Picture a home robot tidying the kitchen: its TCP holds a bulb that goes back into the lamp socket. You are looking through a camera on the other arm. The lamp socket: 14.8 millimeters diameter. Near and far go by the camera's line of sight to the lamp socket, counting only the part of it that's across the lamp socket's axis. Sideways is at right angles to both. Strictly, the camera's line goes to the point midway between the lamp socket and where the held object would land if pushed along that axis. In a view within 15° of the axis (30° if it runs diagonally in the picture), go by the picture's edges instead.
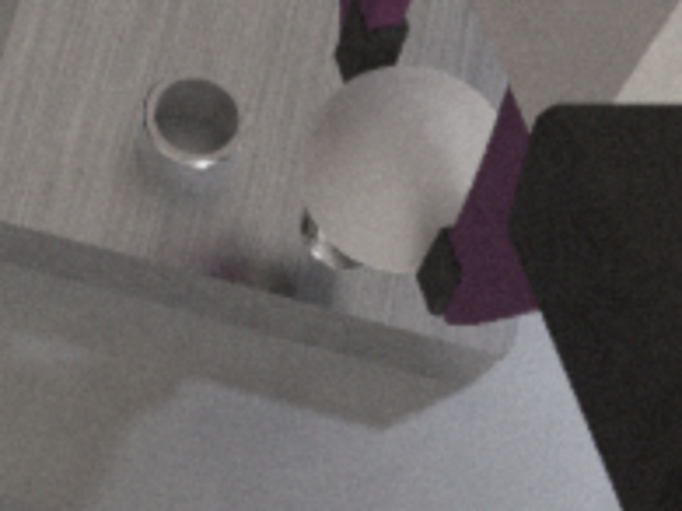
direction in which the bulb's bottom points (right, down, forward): [-0.08, 0.35, 0.93]

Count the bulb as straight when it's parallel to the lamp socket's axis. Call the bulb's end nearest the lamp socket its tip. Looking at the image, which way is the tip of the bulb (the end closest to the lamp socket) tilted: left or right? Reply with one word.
left
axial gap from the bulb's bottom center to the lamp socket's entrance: 0.0009 m
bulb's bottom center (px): (340, 231)
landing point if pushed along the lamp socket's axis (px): (338, 233)
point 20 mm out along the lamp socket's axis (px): (214, 60)
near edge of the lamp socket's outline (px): (179, 150)

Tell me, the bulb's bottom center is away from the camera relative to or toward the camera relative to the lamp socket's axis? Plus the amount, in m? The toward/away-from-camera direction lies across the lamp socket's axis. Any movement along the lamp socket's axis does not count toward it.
toward, 0.0094 m

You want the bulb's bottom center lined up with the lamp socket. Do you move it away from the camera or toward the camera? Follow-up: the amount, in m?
away, 0.0094 m

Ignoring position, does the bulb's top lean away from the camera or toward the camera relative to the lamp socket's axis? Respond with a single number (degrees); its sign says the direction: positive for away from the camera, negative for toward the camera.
-4

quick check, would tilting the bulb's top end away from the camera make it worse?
no
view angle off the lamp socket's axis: 28 deg
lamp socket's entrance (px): (196, 115)
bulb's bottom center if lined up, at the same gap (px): (197, 113)
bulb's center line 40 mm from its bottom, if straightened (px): (404, 124)
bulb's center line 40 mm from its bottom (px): (423, 150)
